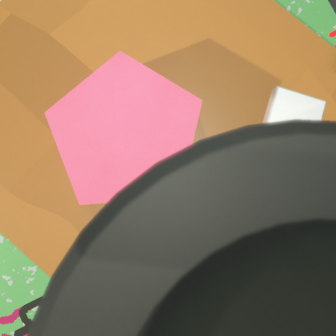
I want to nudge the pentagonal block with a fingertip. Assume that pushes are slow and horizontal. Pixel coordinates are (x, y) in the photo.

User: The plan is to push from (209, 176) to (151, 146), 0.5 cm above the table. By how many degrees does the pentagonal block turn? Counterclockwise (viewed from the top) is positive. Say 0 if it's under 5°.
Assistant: 0
